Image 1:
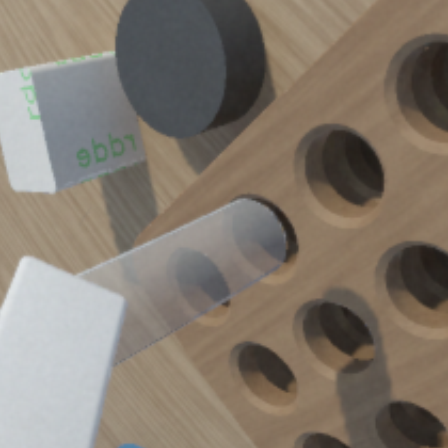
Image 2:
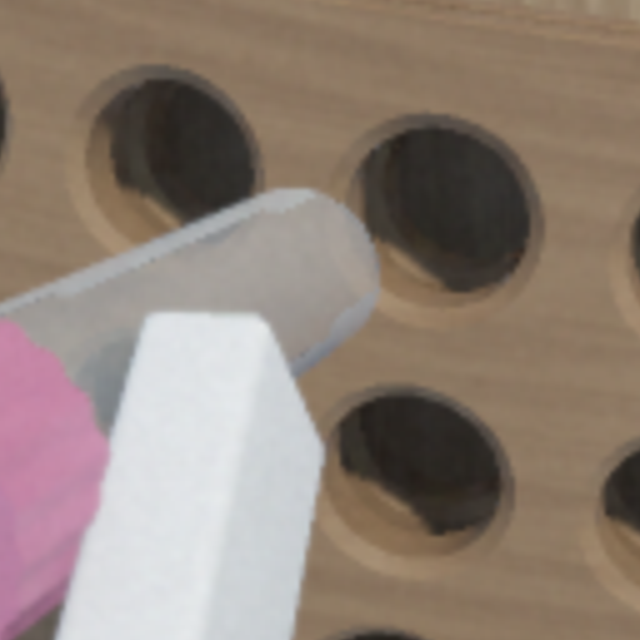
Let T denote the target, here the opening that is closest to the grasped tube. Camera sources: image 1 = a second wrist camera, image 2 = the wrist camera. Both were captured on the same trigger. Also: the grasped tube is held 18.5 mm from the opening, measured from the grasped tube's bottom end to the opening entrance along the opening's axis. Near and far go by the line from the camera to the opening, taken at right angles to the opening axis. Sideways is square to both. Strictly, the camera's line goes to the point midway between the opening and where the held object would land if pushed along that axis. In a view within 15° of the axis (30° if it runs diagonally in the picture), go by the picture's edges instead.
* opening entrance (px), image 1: (338, 177)
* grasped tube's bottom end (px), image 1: (258, 234)
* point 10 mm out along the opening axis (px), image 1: (307, 194)
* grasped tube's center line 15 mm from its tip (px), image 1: (192, 269)
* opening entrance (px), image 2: (432, 222)
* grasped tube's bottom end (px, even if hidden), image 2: (303, 266)
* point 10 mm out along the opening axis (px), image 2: (407, 246)
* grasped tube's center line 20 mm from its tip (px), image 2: (205, 325)
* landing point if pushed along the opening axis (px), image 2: (362, 220)
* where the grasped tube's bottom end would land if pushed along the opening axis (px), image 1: (320, 198)
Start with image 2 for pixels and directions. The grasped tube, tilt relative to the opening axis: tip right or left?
right
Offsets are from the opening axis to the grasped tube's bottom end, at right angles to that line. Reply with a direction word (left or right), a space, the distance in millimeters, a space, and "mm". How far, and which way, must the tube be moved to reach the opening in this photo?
right 6.4 mm
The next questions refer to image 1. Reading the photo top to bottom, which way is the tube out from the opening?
Toward the bottom
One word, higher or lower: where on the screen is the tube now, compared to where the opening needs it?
lower
